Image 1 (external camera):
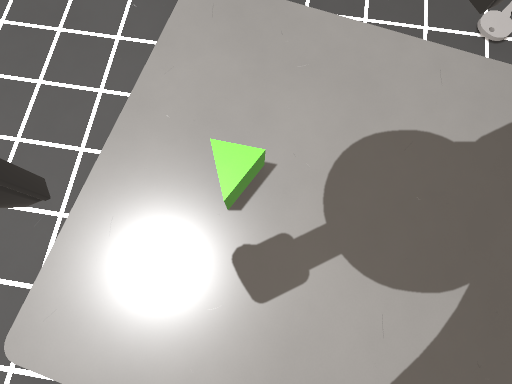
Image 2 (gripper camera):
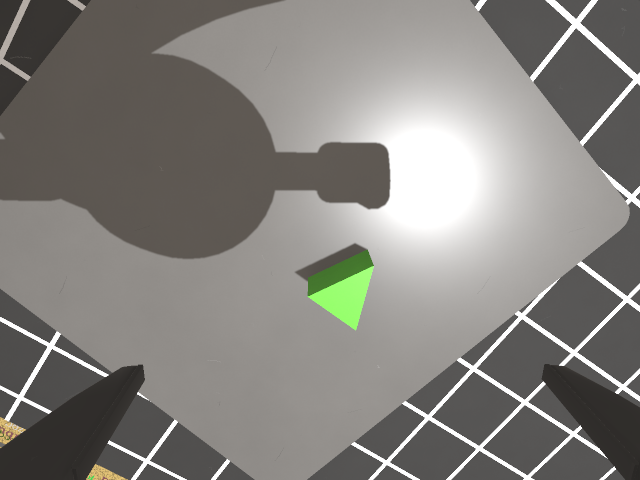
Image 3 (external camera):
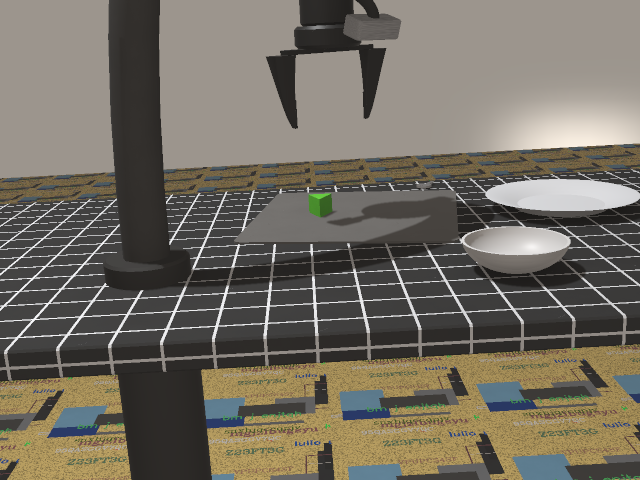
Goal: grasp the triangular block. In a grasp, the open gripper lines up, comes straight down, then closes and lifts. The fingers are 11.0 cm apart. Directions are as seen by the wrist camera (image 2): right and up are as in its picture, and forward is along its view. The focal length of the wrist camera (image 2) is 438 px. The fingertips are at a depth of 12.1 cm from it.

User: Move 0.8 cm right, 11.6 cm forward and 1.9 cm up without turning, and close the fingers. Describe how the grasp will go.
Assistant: It's held firmly, and lifts cleanly.

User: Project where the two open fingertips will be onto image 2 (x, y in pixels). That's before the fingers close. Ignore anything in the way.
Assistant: (246, 272) and (449, 273)

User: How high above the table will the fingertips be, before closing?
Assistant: 0.7 cm
